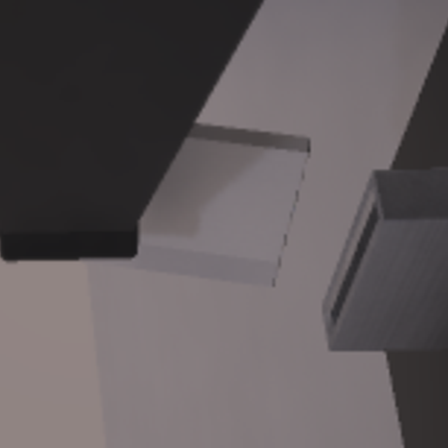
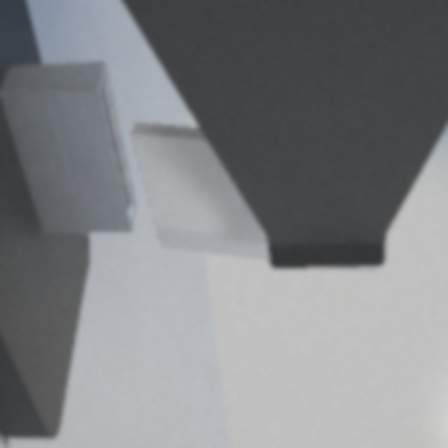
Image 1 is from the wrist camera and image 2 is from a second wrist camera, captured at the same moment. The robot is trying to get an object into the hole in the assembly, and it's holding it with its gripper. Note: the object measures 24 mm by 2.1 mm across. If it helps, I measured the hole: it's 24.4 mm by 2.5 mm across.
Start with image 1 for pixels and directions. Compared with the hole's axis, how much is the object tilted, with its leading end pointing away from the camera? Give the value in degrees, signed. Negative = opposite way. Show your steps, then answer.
If it were straight, the object would be seen about 79° from end-on
It's seen about 84° from end-on
Its back end leans 84 - 79 = 5° away from the camera, so its leading end points toward the camera
Answer: -5
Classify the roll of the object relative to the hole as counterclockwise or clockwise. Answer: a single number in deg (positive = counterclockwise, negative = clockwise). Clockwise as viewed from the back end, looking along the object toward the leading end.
5
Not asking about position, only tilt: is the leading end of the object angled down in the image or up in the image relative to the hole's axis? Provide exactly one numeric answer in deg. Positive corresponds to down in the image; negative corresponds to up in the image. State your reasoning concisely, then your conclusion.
Leading end at [290, 218]
10 mm back along its center line: [199, 205]
If it were straight, that would be at [199, 220]
The difference has a component of 14.5 px up in the image
At about 9.14 px/mm, that's 14.5 / 9.14 = 1.6 mm
Its back end leans asin(1.6 / 10) = 9° that way, so its leading end points down in the image
Answer: 9
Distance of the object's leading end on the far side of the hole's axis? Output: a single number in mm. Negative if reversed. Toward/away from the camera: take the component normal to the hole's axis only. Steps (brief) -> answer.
Image 1: leading end at [290, 218], hole at [349, 268]
Image 2: leading end at [148, 188], hole at [118, 151]
Let g be the gap along the axis, d the offset away from image 1's camera, and s the offset downward in image 1
s ≈ -5.6 mm
In image 1 it looks 6.0 mm out along the axis: 0.97 g + 0.24 d + 0.01 s = 6.0
In image 2 it looks 5.3 mm across the axis (down is positive): 0.98 d - 0.19 s = 5.3
Solving: g = 5.2 mm, d = 4.3 mm
Answer: 4.3
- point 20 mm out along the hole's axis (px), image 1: [159, 273]
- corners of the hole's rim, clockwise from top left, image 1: [372, 193], [376, 215], [329, 332], [326, 312]
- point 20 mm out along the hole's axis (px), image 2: [257, 146]
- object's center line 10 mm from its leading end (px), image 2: [218, 196]
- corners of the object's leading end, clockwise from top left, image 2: [134, 121], [165, 236], [161, 247], [129, 133]
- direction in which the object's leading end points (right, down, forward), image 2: [-0.99, -0.11, 0.11]
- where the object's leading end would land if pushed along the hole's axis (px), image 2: [112, 190]
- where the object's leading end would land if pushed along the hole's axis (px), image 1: [337, 216]
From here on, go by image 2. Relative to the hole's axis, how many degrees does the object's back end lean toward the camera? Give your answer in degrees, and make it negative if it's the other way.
8
